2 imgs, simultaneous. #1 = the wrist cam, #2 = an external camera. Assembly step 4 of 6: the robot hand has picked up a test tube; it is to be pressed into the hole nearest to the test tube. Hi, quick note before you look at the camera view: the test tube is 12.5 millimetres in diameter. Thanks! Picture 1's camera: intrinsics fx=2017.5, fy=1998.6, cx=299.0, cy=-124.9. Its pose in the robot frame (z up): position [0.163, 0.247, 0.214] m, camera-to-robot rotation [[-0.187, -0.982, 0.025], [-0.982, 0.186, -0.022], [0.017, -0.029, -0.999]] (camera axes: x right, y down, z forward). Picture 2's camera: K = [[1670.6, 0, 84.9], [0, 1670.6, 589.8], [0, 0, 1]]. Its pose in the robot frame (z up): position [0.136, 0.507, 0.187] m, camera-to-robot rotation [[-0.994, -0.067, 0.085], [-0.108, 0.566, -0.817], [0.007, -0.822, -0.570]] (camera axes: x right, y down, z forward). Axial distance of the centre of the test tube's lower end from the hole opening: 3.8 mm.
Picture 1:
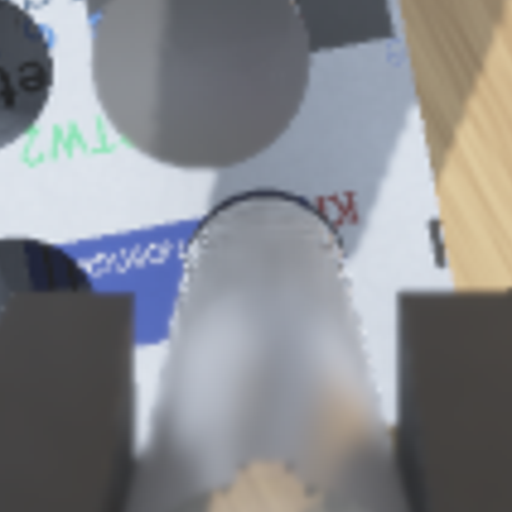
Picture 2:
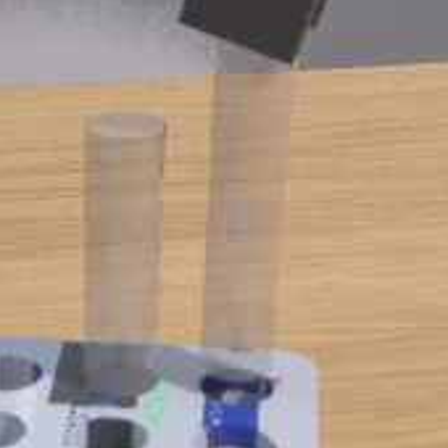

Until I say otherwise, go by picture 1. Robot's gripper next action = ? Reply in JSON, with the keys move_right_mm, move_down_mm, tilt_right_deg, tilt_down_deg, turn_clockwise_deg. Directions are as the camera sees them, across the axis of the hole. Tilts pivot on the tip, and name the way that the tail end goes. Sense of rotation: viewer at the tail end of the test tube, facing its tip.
{"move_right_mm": 0.0, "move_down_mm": 0.2, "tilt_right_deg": 0, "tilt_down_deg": 0, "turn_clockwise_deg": 0}
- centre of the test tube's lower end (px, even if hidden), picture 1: [265, 277]
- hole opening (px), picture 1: [265, 271]
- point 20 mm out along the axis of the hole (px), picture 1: [265, 320]
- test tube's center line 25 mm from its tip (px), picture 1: [265, 342]
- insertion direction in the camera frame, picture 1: [-0.02, 0.03, 1.00]
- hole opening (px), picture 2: [236, 386]
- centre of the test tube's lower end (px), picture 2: [236, 366]
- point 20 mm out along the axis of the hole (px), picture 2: [243, 277]
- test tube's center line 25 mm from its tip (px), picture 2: [245, 226]
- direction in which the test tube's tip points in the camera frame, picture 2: [0.00, 0.82, 0.57]
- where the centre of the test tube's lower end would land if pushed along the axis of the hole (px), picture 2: [235, 386]
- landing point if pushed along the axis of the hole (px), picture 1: [265, 269]
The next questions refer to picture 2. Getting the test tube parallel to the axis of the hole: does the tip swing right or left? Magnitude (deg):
0°
